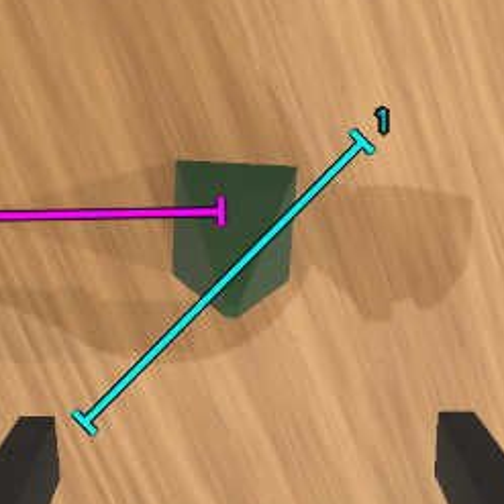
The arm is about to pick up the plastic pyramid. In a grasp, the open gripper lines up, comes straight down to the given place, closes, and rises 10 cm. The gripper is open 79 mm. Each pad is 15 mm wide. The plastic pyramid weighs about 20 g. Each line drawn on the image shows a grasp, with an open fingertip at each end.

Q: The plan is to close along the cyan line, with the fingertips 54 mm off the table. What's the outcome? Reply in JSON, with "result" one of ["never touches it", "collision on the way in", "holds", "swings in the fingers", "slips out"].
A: {"result": "holds"}
